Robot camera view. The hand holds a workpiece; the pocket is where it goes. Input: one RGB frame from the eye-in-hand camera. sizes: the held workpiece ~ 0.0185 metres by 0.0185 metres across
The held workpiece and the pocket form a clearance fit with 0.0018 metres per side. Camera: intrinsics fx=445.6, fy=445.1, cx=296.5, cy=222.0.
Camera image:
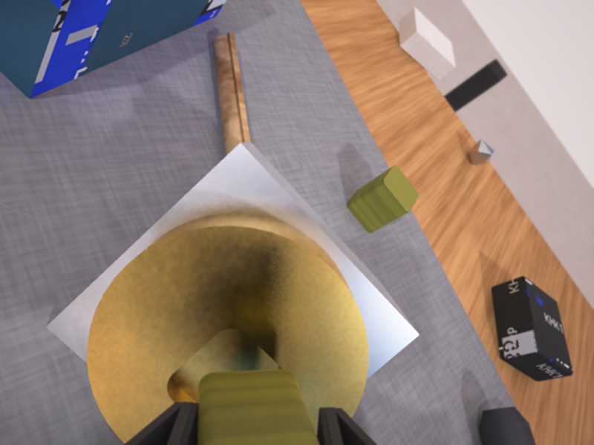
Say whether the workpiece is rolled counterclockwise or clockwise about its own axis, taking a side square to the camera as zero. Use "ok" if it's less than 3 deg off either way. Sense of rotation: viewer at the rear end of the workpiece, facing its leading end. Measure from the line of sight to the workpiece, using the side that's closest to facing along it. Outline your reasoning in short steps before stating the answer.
Across its leading end, its midline runs from (197, 415) to (293, 409)
Square to the camera, that would run from (198, 423) to (292, 402)
So it's rolled about 10° clockwise
Answer: clockwise
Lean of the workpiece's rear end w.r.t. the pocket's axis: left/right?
right
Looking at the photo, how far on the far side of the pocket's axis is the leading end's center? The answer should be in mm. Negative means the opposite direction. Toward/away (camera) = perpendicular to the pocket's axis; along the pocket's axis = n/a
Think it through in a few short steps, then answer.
Leading end at (246, 412), pocket at (231, 388)
Gap along the axis ≈ 10.1 mm
Pushed straight in, it lands at (249, 384)
Its miss has a component of 5.9 px toward the camera
Scale that way ≈ 4.24 px/mm
Offset = 5.9 / 4.24 = 1.4 mm
Answer: -1.4
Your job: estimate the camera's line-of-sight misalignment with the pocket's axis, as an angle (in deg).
31 deg
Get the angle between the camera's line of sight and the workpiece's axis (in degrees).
38 deg
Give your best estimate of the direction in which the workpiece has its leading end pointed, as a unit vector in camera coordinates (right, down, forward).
[-0.21, -0.25, 0.95]
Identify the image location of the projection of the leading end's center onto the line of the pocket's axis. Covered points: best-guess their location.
(226, 416)
